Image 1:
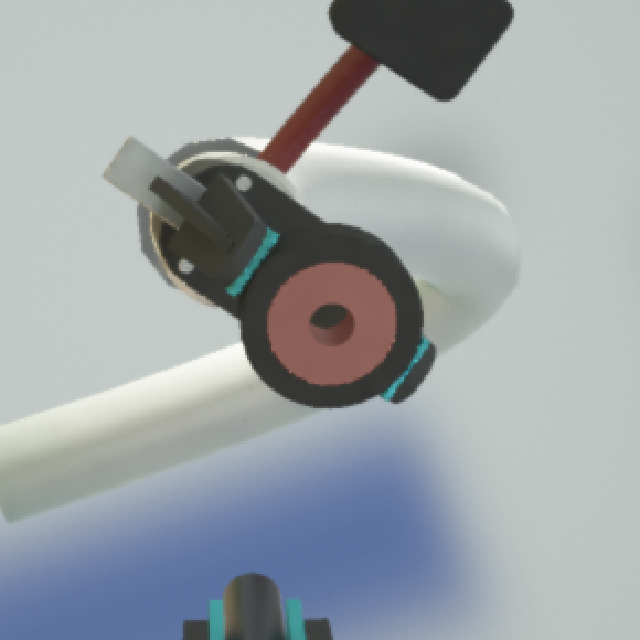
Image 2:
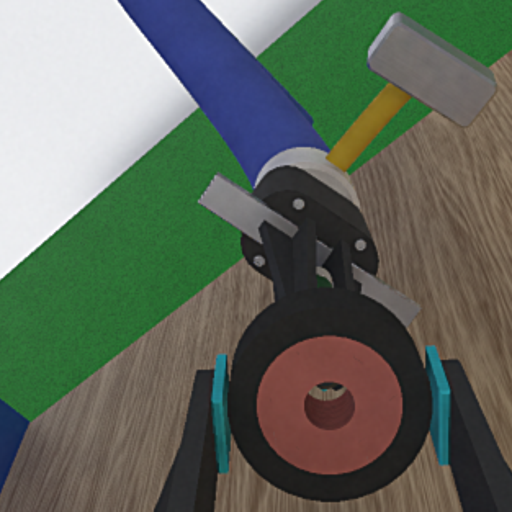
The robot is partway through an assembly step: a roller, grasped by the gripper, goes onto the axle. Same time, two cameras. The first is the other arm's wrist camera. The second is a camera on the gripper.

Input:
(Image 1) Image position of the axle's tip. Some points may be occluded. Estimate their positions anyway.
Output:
x=251, y=591

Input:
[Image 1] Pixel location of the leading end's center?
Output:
x=331, y=325

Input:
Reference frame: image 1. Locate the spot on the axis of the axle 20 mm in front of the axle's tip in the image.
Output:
x=247, y=529

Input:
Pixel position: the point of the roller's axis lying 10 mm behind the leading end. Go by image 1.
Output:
x=326, y=310

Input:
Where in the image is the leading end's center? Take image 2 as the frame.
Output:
x=325, y=377

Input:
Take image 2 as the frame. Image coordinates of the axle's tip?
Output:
x=325, y=377

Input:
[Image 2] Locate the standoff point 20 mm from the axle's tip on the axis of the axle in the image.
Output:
x=329, y=410

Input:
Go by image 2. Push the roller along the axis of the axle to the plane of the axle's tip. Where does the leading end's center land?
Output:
x=313, y=276

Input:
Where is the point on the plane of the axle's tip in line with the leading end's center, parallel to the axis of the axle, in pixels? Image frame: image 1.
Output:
x=379, y=457

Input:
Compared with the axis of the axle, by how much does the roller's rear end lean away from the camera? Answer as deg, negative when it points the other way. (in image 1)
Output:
0

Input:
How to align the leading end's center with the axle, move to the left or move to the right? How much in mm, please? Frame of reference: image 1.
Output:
Left, 24.0 mm

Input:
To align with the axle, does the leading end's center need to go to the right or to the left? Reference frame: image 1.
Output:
Left

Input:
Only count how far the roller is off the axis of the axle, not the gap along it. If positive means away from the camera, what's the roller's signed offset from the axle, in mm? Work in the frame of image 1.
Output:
-19.6 mm

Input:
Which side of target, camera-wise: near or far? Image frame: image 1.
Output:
Near.

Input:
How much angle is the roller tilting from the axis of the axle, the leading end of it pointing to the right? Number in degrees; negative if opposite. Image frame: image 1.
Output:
0
